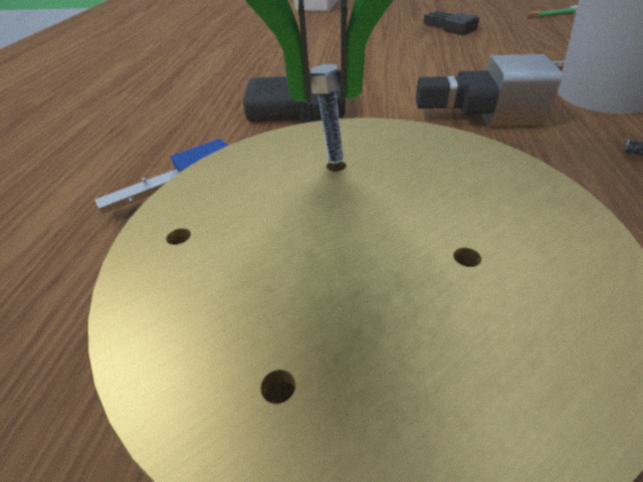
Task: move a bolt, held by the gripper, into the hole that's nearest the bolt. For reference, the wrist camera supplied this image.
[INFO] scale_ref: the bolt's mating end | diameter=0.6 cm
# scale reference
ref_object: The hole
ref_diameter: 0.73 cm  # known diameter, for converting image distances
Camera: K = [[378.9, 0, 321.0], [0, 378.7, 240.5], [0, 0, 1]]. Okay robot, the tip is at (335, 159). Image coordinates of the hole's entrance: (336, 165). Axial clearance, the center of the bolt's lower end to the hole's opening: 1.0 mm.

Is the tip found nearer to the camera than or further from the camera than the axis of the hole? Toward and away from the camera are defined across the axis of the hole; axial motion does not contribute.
Further
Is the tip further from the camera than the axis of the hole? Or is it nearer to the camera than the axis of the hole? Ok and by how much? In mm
Further, 3 mm
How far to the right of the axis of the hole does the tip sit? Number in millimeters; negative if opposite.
0
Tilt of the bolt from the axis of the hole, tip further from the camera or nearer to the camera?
Nearer
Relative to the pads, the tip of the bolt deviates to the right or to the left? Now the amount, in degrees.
Right, 5.3 degrees
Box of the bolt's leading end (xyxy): [327, 155, 343, 163]
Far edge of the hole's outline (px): (336, 160)
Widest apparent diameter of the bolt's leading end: 16 px
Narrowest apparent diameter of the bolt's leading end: 8 px
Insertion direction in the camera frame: [0.05, 0.72, 0.69]
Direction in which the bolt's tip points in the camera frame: [0.14, 0.75, 0.64]
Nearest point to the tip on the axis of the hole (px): (336, 163)
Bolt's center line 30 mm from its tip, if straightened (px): (333, 74)
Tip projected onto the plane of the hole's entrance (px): (335, 161)
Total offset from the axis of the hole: 3 mm
